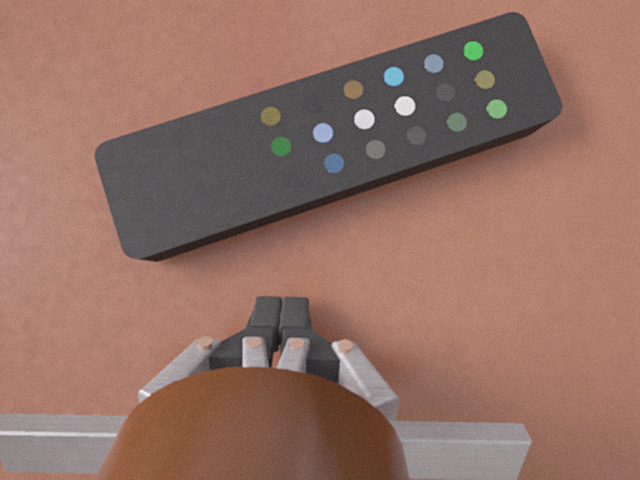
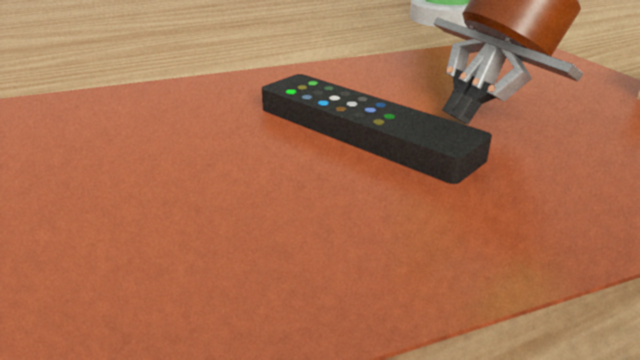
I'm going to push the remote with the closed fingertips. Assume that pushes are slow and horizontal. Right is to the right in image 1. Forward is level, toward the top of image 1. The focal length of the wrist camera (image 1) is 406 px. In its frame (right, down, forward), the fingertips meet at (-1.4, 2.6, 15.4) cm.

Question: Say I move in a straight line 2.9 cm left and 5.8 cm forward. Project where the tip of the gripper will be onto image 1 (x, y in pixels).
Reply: (208, 160)

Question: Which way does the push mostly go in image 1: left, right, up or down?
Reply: up

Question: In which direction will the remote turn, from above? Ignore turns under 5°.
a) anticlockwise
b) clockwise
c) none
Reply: b

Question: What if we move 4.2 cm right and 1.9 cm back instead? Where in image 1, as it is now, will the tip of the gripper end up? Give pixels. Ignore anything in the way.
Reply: (394, 359)

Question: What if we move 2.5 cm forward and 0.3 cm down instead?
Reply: (283, 244)
